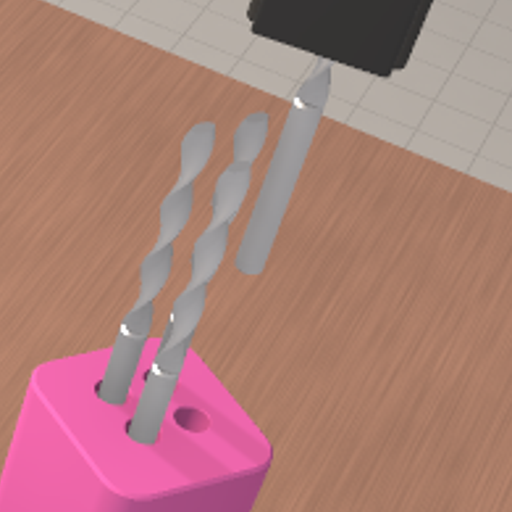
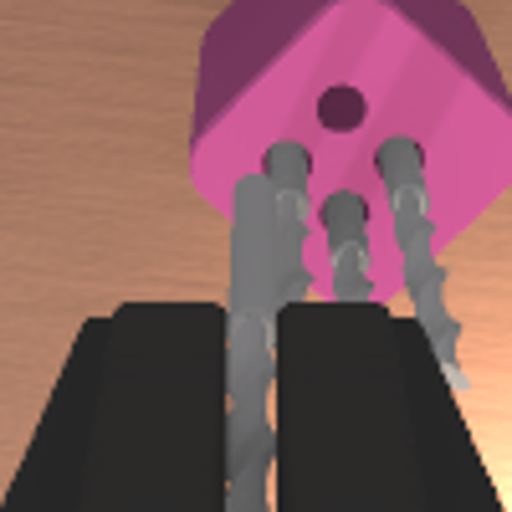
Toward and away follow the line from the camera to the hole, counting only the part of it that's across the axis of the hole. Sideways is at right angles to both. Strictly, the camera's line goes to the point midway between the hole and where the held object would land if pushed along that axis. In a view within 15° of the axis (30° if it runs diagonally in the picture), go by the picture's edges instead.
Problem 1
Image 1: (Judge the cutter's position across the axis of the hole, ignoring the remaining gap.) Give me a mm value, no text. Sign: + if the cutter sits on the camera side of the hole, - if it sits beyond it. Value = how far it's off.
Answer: -10

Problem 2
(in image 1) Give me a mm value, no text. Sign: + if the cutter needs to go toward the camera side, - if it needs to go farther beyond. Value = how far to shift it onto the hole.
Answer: 10
